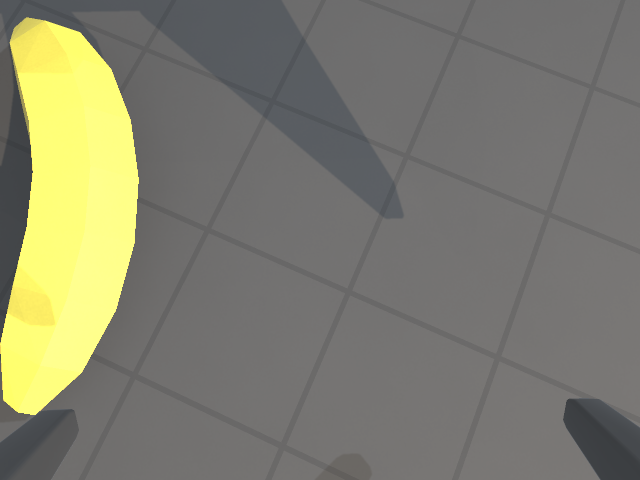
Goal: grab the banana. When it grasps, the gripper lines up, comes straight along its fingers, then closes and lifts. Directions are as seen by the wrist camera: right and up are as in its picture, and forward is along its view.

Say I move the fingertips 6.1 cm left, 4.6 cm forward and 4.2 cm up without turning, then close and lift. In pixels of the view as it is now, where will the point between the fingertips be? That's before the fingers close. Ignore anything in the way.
(134, 229)

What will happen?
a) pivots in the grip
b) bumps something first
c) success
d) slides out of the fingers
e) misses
c

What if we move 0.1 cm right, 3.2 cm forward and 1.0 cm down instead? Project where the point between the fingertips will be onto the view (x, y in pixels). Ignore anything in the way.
(323, 406)

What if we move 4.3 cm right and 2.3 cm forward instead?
(478, 383)

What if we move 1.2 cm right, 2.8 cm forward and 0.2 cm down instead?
(362, 384)

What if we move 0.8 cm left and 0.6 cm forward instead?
(288, 405)

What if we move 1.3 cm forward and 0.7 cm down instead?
(321, 423)
